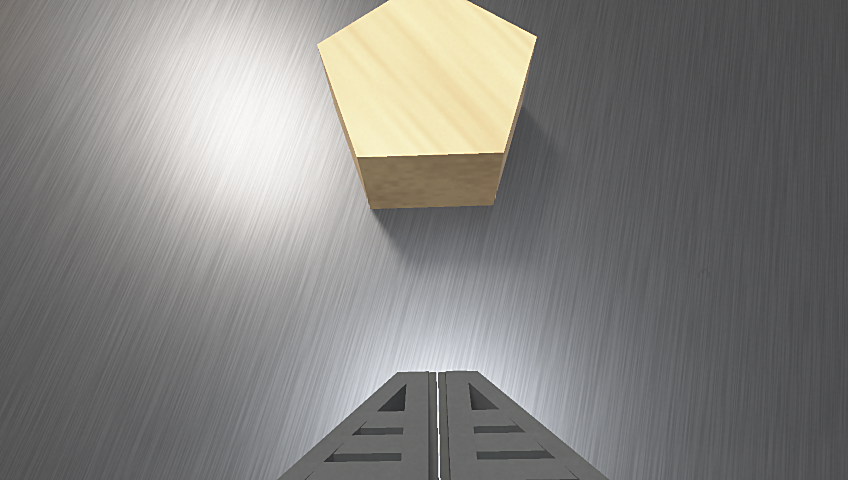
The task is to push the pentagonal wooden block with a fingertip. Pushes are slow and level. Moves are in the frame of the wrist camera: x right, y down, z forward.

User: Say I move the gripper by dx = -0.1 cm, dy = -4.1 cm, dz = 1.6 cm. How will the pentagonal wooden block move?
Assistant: It slides along with almost no turn.

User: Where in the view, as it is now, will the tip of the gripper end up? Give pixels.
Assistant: (430, 140)

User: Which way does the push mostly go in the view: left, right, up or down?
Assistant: up
